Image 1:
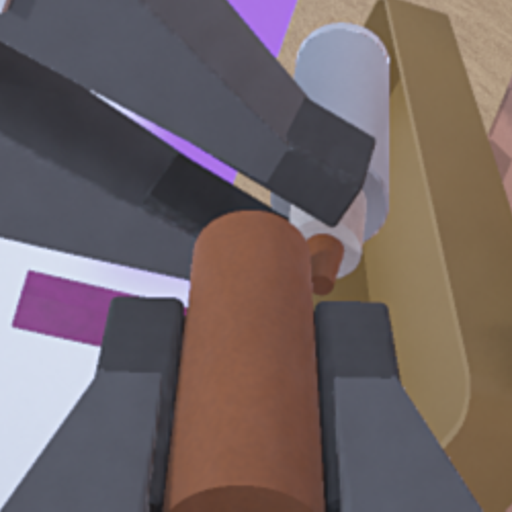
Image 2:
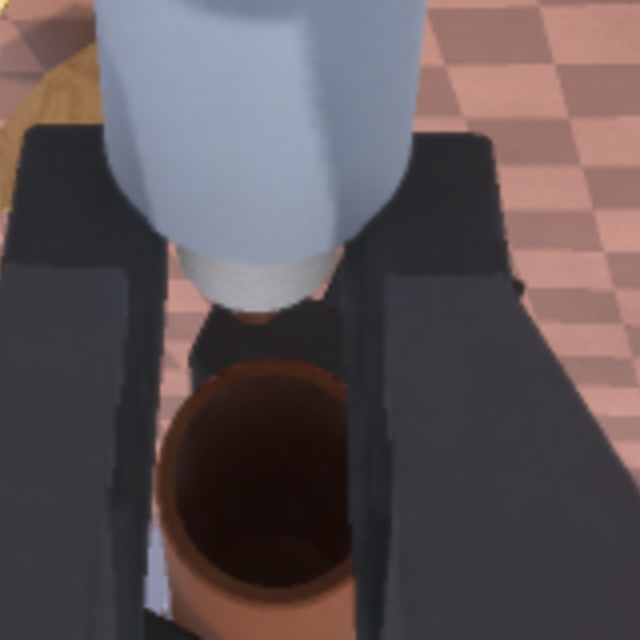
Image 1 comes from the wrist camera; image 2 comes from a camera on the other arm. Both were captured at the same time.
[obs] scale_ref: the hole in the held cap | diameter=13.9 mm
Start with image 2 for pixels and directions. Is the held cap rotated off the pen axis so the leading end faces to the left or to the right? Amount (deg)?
1 degree left
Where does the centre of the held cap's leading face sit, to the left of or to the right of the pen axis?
Right
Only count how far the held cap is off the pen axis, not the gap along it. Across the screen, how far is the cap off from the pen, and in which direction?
1.7 mm to the right
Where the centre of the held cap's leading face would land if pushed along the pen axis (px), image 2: [275, 457]
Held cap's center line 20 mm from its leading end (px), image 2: [274, 569]
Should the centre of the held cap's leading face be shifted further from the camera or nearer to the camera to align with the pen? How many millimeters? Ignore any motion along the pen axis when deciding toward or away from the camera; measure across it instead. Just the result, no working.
11.6 mm further
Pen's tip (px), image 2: [254, 300]
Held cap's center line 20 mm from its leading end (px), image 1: [248, 371]
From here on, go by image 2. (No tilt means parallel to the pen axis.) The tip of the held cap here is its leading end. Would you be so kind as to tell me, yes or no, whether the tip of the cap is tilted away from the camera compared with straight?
No
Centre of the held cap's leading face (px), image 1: [251, 255]
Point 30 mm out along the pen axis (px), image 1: [302, 466]
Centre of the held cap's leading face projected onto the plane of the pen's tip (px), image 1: [254, 243]
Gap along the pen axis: 2.7 mm
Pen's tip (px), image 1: [320, 285]
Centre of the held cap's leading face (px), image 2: [274, 476]
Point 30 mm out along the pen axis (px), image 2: [251, 496]
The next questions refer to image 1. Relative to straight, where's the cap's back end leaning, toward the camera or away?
It's leaning away from the camera.
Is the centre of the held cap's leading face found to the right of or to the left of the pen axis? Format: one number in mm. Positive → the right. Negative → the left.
-10.4
